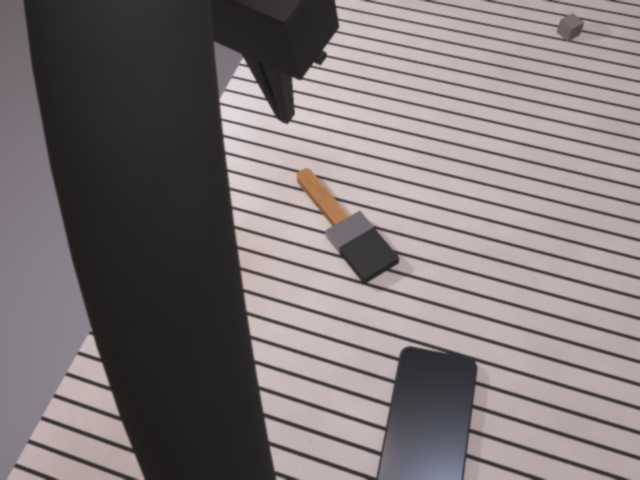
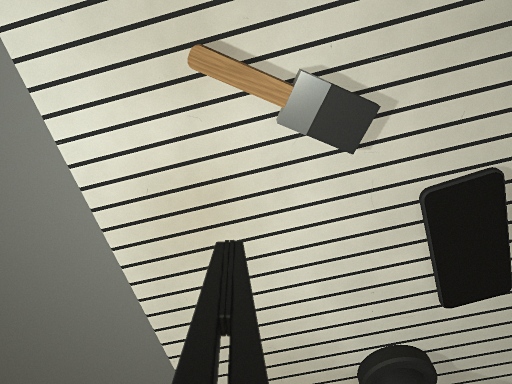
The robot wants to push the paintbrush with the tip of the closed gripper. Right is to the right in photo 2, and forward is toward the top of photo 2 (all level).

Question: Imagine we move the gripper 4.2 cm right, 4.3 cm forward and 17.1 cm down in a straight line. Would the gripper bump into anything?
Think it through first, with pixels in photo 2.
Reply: Path of the gripper's tip: [230, 249] to [294, 76]
Height above the table: 17.8 cm to 0.7 cm
After 17.5 cm, a finger hits the paintbrush at [293, 87].
Answer: Yes
